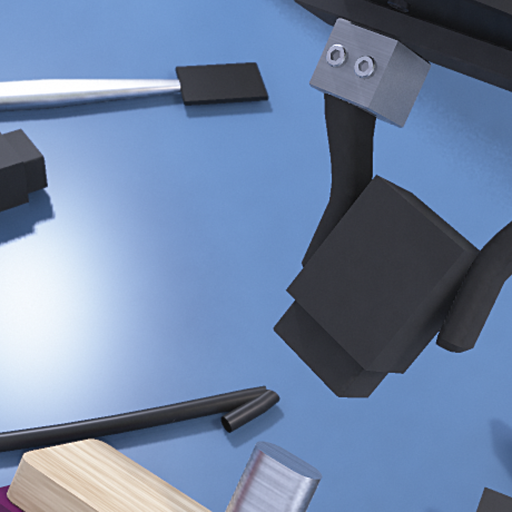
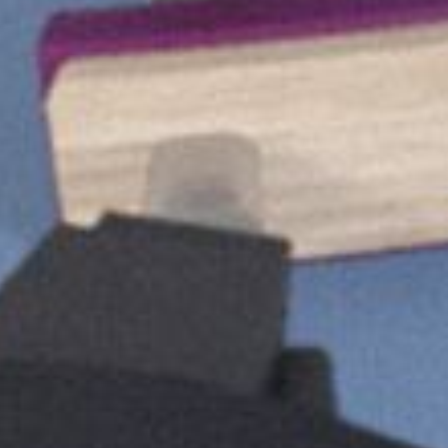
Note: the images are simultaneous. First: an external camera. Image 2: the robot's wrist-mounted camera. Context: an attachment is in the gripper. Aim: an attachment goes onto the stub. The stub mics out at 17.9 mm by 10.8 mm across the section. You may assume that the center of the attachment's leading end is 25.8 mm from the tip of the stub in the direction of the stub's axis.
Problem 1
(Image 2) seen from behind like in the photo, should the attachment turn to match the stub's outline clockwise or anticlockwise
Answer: anticlockwise
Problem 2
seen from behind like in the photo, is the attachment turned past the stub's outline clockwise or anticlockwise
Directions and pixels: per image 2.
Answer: clockwise
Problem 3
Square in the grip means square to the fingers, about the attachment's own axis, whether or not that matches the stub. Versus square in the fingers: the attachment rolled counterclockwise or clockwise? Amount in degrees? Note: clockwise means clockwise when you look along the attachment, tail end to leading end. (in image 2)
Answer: 0 deg
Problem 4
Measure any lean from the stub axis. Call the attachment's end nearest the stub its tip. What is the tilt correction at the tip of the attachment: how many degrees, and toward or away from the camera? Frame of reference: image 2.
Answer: 2° away from the camera
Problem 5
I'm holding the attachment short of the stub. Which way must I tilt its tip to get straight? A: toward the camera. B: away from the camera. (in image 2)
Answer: B
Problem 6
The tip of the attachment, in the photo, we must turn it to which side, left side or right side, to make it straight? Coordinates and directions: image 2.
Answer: left
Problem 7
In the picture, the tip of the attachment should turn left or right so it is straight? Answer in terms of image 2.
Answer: left
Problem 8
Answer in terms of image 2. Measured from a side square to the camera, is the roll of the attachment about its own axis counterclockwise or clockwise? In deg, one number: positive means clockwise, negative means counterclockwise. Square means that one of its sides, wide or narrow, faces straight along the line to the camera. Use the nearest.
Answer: -24
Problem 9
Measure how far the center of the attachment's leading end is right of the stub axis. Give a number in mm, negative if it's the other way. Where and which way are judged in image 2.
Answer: -1
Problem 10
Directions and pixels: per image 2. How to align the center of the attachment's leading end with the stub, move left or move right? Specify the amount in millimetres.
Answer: Right, 1 mm
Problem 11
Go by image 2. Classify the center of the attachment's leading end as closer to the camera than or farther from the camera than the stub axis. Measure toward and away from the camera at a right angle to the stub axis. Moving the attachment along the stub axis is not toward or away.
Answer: Closer
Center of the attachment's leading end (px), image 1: (320,363)
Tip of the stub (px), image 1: (289,459)
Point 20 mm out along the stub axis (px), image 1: (323,384)
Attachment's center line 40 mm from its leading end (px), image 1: (430,227)
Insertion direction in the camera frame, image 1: [-0.41, 0.91, 0.10]
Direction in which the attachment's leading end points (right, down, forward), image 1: [-0.60, 0.77, 0.20]
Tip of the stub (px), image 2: (201,243)
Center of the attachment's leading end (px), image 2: (193,279)
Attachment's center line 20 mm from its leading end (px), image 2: (141,364)
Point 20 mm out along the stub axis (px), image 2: (198,311)
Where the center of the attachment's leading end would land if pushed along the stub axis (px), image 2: (198,193)
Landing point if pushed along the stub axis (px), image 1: (274,463)
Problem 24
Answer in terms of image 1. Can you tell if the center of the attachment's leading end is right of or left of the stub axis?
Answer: Left
